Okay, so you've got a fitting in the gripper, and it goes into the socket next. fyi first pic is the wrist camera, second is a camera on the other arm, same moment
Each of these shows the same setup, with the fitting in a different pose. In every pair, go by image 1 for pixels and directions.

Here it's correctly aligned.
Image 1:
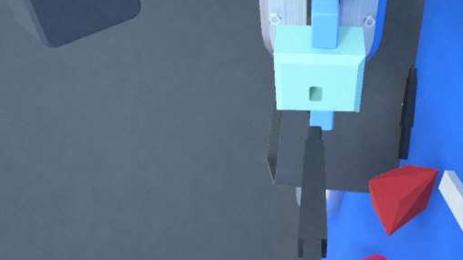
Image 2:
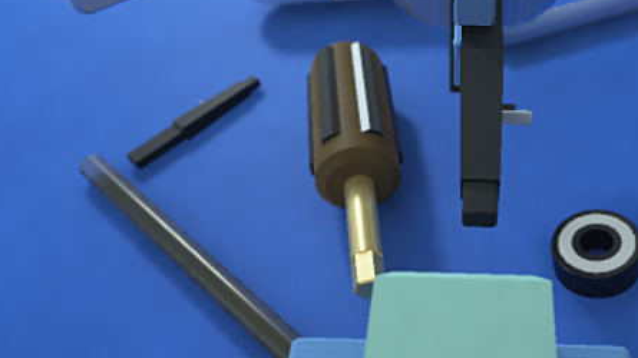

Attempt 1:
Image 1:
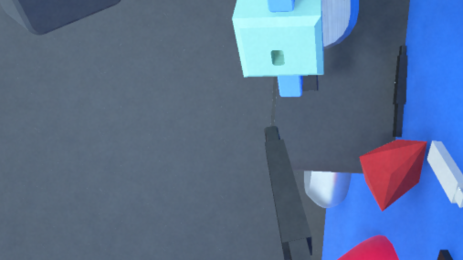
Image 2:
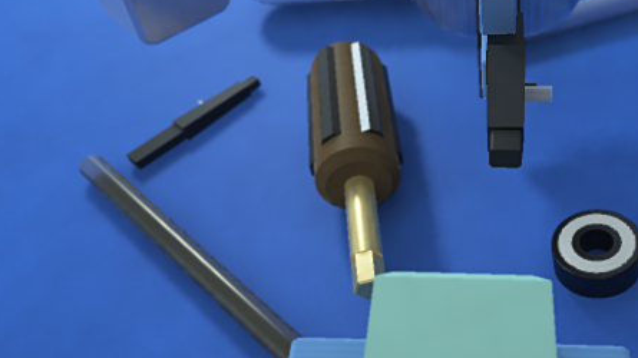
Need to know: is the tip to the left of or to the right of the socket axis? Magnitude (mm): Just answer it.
0.6 mm right
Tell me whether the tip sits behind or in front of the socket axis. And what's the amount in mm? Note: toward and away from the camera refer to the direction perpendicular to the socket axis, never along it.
3.8 mm behind
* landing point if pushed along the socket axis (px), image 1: x=278, y=68
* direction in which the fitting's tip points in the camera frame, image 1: [-0.23, -0.73, 0.65]
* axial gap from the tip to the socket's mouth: 27.7 mm

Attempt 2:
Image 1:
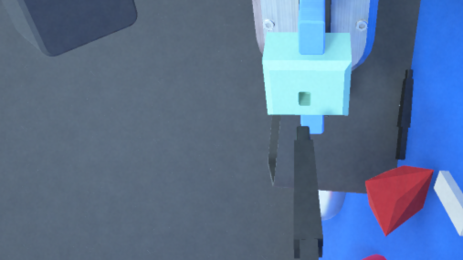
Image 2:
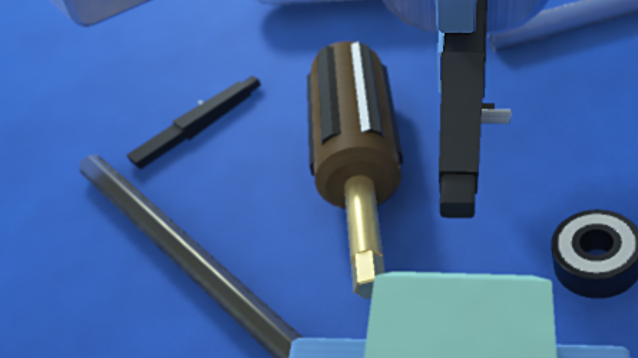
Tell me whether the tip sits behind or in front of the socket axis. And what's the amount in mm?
3.2 mm in front
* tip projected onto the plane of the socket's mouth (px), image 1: x=305, y=90
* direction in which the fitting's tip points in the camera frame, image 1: [-0.06, -0.73, 0.68]
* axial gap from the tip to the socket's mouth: 17.5 mm

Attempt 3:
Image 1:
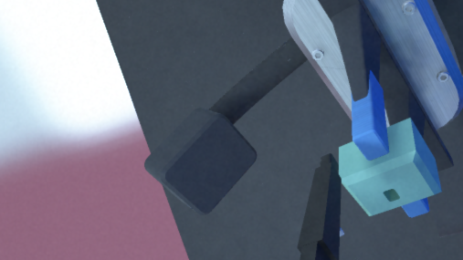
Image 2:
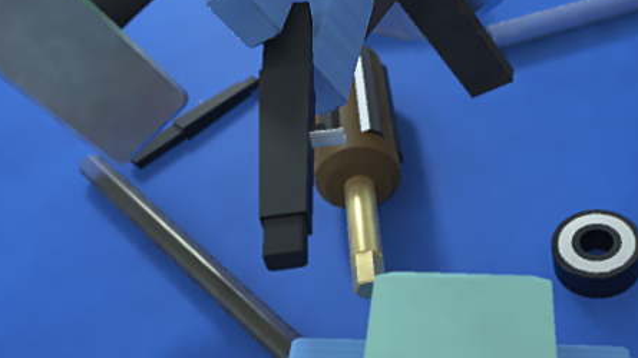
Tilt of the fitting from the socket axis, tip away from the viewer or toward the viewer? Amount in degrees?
11 degrees away
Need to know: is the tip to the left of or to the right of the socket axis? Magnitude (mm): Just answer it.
17.1 mm left
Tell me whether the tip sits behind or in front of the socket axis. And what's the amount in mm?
17.8 mm in front
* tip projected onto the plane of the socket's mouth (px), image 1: x=330, y=155
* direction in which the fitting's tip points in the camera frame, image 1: [0.09, -0.56, 0.82]
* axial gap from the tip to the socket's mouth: 2.4 mm
